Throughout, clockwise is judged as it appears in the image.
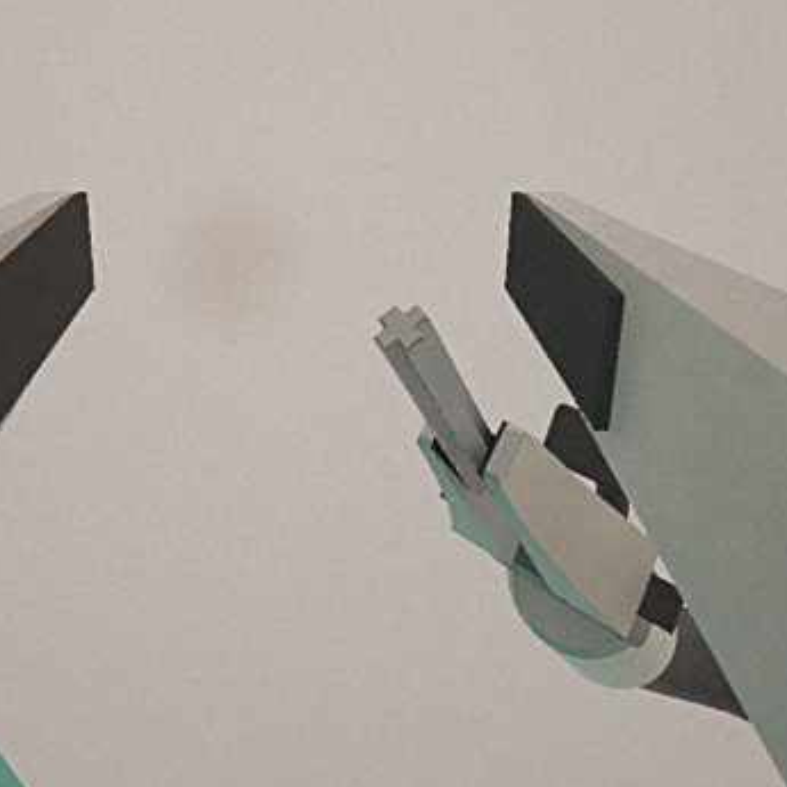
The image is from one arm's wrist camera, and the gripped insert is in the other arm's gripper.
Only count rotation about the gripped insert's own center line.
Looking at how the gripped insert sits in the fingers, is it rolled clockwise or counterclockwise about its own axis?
Clockwise
